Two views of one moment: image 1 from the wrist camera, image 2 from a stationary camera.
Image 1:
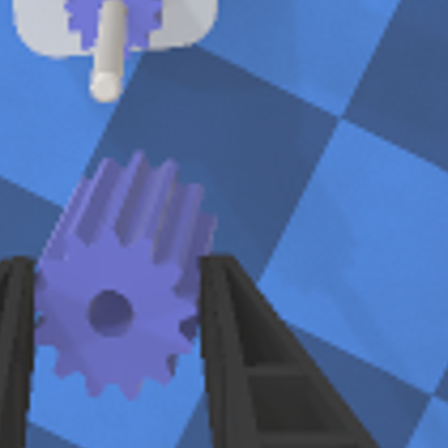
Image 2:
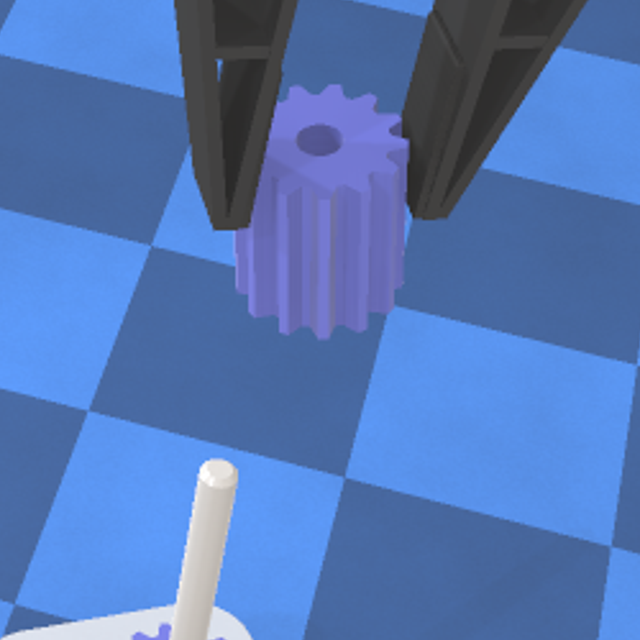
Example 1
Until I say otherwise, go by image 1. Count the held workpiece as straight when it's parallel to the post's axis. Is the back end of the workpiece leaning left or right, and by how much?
Left, 9°

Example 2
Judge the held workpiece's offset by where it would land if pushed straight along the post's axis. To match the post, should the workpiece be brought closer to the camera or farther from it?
Closer

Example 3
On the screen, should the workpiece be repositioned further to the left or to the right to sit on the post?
It should be repositioned further to the left.

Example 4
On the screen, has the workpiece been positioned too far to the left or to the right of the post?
It has been positioned too far to the right.
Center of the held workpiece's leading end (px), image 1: (141, 226)
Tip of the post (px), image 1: (105, 89)
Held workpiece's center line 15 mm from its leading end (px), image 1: (121, 282)
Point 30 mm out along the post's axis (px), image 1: (98, 164)
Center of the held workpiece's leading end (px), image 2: (318, 279)
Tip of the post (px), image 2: (219, 469)
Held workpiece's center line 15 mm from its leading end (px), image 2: (319, 187)
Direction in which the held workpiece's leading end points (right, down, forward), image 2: [0.09, 0.72, 0.69]
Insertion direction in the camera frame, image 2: [-0.06, 0.73, 0.68]
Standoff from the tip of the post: 38.3 mm
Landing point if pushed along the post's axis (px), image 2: (273, 492)
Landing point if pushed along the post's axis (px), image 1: (143, 118)

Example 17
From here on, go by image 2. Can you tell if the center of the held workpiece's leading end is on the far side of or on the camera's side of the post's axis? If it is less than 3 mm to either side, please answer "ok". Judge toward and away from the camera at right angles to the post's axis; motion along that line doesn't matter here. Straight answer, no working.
ok
